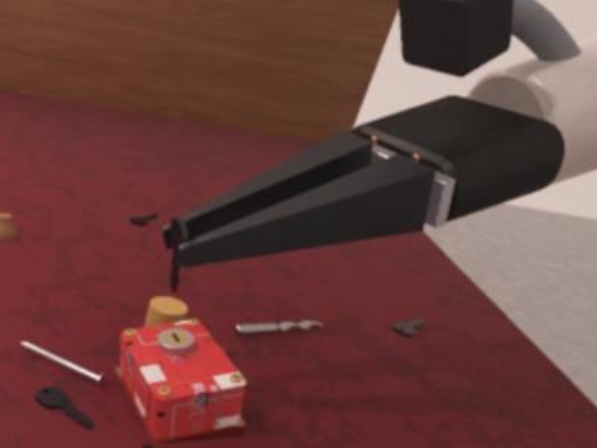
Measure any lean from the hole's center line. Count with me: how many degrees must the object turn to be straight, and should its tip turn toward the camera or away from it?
8 degrees, toward the camera.
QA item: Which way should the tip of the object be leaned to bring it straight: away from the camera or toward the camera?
The tip should be leaned 8° toward the camera.
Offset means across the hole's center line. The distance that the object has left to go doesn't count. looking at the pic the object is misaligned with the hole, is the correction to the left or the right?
to the right
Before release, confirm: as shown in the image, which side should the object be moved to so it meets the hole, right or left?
Right
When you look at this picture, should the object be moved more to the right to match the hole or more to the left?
right
